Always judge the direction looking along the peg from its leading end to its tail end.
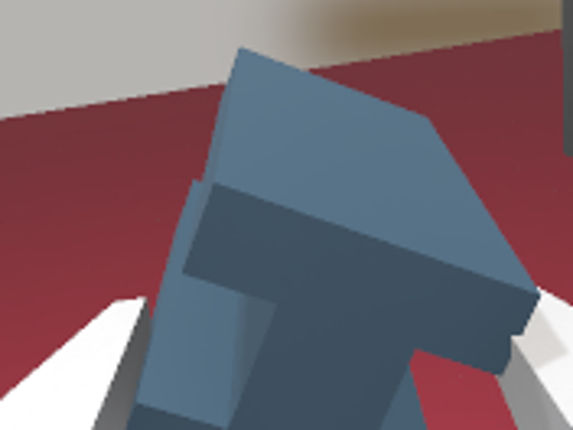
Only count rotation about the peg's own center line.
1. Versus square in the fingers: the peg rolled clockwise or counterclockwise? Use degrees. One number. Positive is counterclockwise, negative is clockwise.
26
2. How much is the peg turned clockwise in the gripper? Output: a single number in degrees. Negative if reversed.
-26
